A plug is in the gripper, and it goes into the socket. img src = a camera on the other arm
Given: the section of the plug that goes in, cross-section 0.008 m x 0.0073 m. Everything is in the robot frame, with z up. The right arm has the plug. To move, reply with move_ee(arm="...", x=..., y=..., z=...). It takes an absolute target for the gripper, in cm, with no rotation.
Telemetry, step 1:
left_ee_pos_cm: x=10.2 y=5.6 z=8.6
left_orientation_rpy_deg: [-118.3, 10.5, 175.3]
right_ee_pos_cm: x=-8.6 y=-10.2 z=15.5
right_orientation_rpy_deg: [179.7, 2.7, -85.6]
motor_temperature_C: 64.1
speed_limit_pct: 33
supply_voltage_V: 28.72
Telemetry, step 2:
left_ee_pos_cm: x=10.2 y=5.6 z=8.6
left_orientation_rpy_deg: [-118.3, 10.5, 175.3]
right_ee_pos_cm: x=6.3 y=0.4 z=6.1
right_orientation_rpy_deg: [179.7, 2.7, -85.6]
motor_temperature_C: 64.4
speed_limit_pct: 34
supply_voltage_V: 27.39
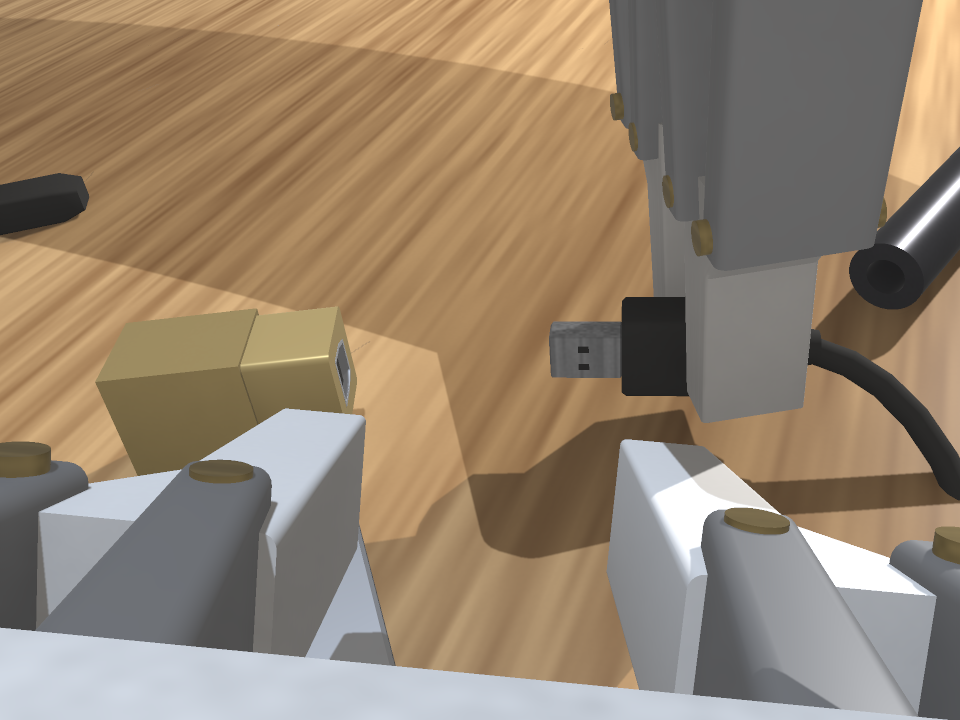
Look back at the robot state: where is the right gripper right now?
x=6.3 y=0.4 z=6.1

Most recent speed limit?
34%
